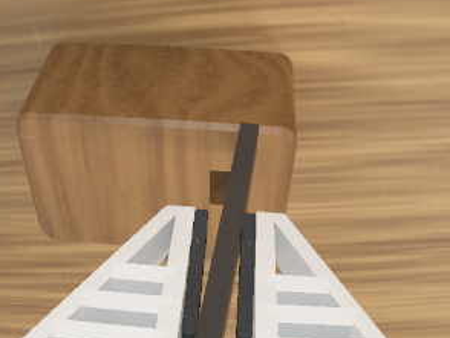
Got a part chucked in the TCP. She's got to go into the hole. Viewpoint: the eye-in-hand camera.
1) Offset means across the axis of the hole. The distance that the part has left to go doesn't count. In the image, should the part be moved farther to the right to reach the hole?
No

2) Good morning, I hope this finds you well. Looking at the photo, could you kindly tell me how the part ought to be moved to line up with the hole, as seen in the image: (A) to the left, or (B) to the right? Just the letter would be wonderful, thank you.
A

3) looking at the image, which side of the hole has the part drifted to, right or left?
right

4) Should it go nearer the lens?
No

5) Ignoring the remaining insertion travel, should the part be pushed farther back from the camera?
Yes.

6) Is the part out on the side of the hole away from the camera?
No

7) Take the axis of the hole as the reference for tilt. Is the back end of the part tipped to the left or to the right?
left

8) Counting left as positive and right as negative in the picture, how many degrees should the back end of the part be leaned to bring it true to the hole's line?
-6°

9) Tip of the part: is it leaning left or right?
Right.
